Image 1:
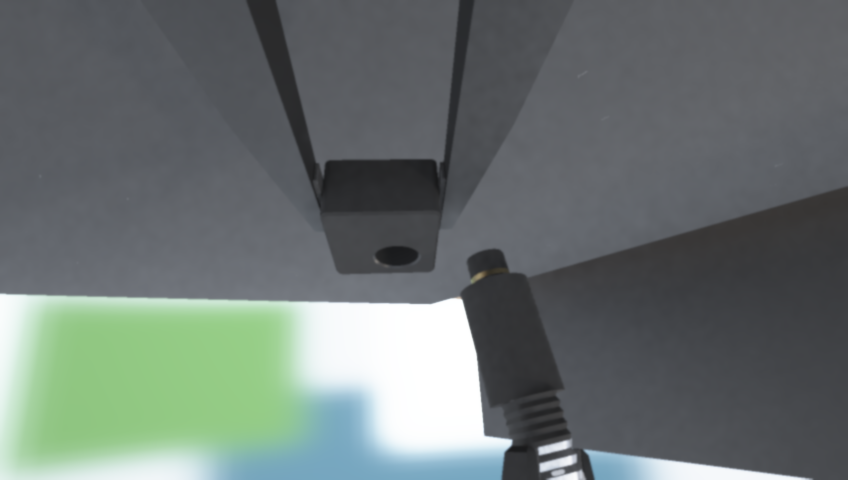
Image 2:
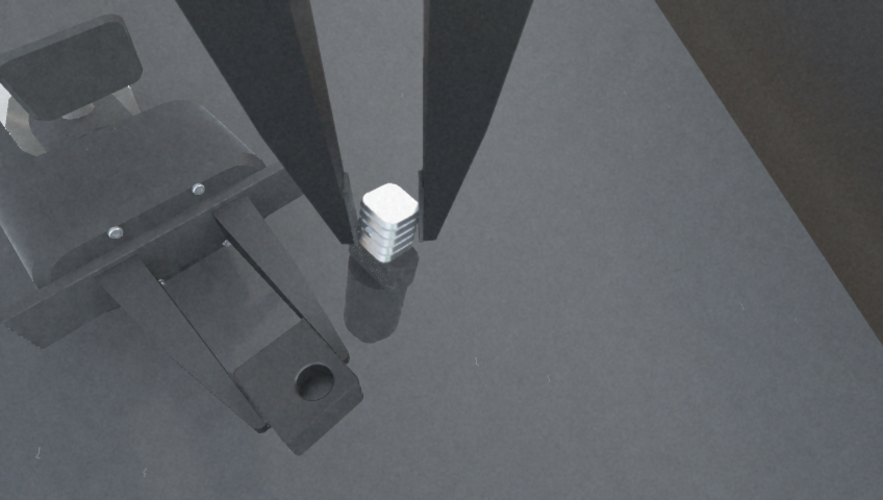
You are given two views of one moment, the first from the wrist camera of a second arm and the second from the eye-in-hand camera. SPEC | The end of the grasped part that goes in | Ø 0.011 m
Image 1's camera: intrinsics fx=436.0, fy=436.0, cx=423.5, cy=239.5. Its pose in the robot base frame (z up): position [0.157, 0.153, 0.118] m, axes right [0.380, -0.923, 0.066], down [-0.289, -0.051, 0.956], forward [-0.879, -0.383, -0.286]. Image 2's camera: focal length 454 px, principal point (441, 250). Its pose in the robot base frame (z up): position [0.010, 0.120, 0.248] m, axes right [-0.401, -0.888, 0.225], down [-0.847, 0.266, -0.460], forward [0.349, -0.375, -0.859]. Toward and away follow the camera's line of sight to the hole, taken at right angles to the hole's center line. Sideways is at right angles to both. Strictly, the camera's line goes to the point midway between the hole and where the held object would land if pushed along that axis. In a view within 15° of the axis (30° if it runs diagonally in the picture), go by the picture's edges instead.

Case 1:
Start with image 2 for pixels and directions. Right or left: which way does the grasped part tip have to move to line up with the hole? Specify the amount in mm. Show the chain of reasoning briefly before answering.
Tip at (369, 330), hole at (314, 381)
Gap along the axis ≈ 1.1 mm
Pushed straight in, it lands at (369, 331)
Its miss has a component of 67.8 px right
Scale that way ≈ 2.97 px/mm
Offset = 67.8 / 2.97 = 22.8 mm
So: Left, 22.8 mm

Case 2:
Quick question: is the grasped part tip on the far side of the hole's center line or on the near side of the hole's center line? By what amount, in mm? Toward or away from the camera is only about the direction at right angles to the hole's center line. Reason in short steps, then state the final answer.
Image 2: tip at (369, 330), hole at (314, 381)
Image 1: tip at (484, 257), hole at (396, 257)
Let g be the gap along the axis, d the offset away from image 2's camera, and s the offset to the right in image 2
s ≈ 22.9 mm
In image 2 it looks 6.1 mm out along the axis: 0.41 g + 0.9 d - 0.15 s = 6.1
In image 1 it looks 0.2 mm out along the axis: 0.88 g - 0.44 d + 0.16 s = 0.2
Solving: g = 1.1 mm, d = 10.1 mm
So: Far side, 10.1 mm

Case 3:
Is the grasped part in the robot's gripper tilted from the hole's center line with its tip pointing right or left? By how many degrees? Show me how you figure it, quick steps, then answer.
Tip at (369, 330)
50 mm back along its center line: (385, 239)
If it were straight, that would be at (352, 246)
The difference has a component of 33.7 px right
At about 3.63 px/mm, that's 33.7 / 3.63 = 9.3 mm
Its tail end leans asin(9.3 / 50) = 11° that way, so its tip points left
So: Left, 11°

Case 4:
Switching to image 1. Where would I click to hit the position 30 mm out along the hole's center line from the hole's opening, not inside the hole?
(398, 362)

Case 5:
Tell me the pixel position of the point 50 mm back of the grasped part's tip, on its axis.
(541, 446)

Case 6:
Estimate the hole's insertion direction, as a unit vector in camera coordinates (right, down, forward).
[-0.04, -0.86, 0.51]

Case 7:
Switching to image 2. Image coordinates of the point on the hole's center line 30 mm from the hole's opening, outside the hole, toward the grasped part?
(294, 342)

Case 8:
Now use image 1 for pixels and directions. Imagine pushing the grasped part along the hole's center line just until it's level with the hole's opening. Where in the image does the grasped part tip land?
(484, 253)
